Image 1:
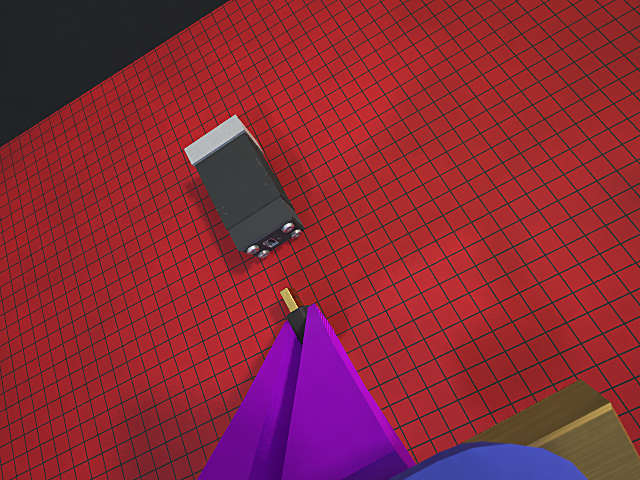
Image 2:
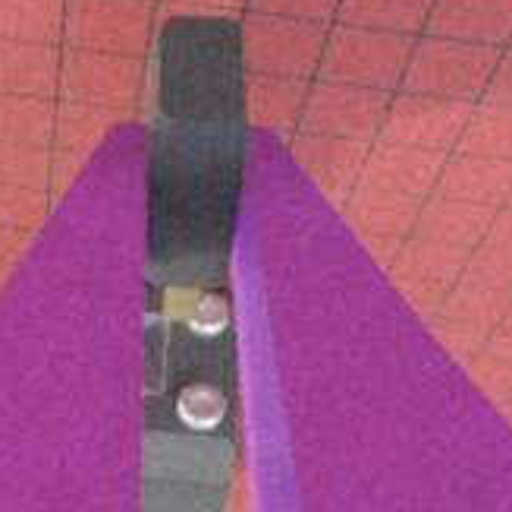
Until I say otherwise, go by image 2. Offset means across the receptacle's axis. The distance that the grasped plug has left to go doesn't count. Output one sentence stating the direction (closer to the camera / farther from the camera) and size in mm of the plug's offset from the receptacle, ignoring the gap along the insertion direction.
The plug is 4.1 mm closer to the camera.
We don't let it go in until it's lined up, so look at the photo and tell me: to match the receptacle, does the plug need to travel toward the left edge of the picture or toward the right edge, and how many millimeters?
Toward the left edge, 3.4 mm
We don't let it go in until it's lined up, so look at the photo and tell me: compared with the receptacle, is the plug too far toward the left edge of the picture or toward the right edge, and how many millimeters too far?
Toward the right edge, 3.4 mm
